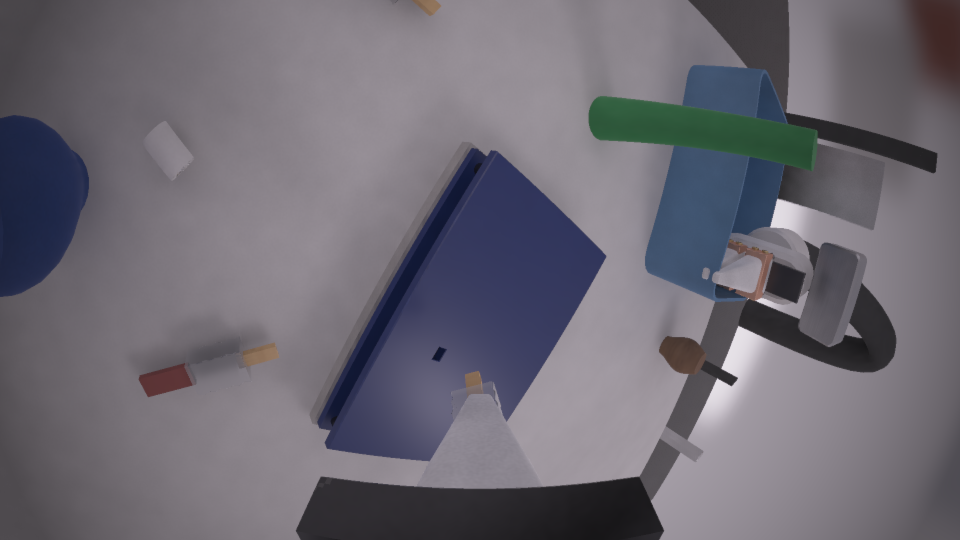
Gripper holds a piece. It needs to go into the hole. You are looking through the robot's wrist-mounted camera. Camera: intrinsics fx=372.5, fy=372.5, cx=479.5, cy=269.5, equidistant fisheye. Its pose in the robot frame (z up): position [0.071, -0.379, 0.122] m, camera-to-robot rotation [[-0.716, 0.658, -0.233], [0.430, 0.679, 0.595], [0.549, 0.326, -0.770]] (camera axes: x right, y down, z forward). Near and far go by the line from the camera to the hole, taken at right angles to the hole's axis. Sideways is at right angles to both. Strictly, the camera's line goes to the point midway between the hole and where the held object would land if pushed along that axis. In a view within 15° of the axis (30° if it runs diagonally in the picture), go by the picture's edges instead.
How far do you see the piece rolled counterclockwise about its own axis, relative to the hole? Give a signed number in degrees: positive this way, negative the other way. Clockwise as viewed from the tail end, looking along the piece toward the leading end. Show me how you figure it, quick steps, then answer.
Across its leading end, its midline runs from (466,377) to (479,374)
Matched to the hole, that would run from (468,380) to (477,371)
So it's rolled about 39° clockwise
Answer: -39

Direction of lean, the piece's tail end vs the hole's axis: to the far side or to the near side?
near side

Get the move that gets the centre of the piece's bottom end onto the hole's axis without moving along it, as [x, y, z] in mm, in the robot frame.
[3.1, 1.1, 0.0]

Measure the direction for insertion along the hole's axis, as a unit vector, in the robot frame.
[0.00, 0.00, -1.00]

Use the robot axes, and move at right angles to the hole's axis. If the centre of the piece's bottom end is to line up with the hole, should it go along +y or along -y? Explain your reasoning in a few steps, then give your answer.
Move right ≈ -3.1 mm, along [-1.00, -0.02, 0.00]
Move to the far side ≈ 1.0 mm, along [-0.02, 1.00, 0.00]
y: -3.1 × -0.02 + 1.0 × 1.0 = 1.1 mm
Answer: +y

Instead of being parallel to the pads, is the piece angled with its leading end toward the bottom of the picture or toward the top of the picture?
up

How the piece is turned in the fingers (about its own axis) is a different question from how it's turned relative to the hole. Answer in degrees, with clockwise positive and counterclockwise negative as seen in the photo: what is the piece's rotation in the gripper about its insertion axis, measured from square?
-15°

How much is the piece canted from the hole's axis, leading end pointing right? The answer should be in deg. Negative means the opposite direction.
22

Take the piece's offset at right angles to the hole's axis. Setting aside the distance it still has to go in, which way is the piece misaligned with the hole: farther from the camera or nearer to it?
Nearer

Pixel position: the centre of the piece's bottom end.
(472,375)

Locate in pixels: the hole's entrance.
(439,354)

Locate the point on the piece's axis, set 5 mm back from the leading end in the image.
(474,385)

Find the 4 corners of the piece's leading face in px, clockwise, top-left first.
(464,374), (478,370), (481,377), (467,381)

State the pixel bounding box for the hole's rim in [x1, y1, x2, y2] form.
[432, 347, 446, 361]

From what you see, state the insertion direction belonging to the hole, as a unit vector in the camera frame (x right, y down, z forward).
[-0.55, -0.33, 0.77]

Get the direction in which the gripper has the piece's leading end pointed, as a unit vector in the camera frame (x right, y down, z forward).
[-0.09, -0.34, 0.93]

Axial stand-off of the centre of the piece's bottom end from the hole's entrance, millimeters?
19.6 mm

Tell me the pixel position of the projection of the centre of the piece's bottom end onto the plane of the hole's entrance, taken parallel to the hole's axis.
(444,347)

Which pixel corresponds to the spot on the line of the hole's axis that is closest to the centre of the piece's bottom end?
(467,383)

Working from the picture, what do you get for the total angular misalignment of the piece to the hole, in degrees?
28°
